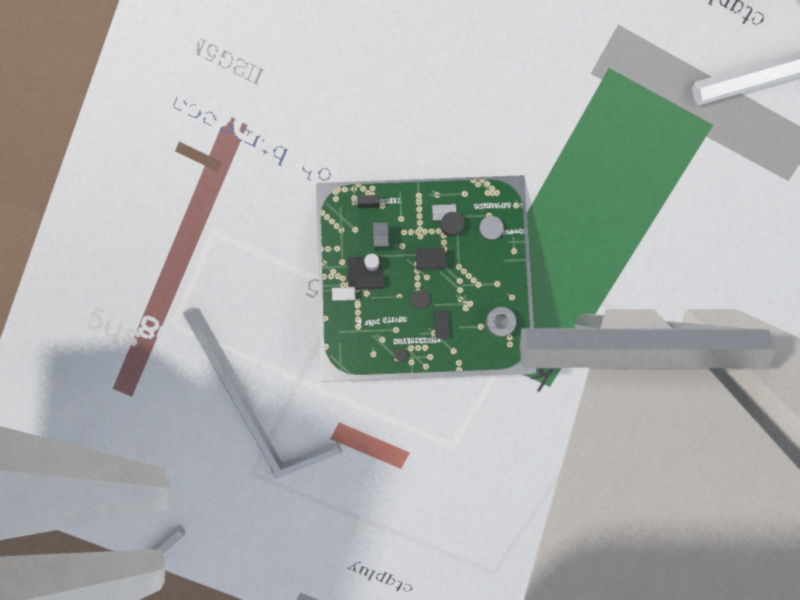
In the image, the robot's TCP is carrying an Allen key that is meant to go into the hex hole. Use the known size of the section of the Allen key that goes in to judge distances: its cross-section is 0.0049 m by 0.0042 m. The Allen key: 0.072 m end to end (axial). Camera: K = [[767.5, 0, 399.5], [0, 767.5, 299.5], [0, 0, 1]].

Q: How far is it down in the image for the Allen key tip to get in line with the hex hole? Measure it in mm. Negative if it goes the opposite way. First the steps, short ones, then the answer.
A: Tip at [585, 324], hex hole at [501, 321]
Gap along the axis ≈ 80.3 mm
Pushed straight in, it lands at [522, 347]
Its miss has a component of 26.1 px down in the image
Scale that way ≈ 3.25 px/mm
Offset = 26.1 / 3.25 = 8.0 mm
Answer: -8.0

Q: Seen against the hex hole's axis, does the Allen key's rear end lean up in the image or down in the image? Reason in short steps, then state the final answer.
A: Tip at [585, 324]
50 mm back along its center line: [676, 338]
If it were straight, that would be at [672, 292]
The difference has a component of 45.5 px down in the image
At about 7.24 px/mm, that's 45.5 / 7.24 = 6.3 mm
Its rear end leans asin(6.3 / 50) = 7° that way, so its tip points up in the image
Answer: Down

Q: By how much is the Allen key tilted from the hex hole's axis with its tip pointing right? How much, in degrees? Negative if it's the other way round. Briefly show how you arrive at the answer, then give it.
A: Tip at [585, 324]
50 mm back along its center line: [676, 338]
If it were straight, that would be at [672, 292]
The difference has a component of 3.2 px right
At about 7.27 px/mm, that's 3.2 / 7.27 = 0.4 mm
Its rear end leans asin(0.4 / 50) = 0° that way
Answer: 0
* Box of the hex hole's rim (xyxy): [493, 314, 509, 328]
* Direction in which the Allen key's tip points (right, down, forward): [-0.01, -0.01, 1.00]
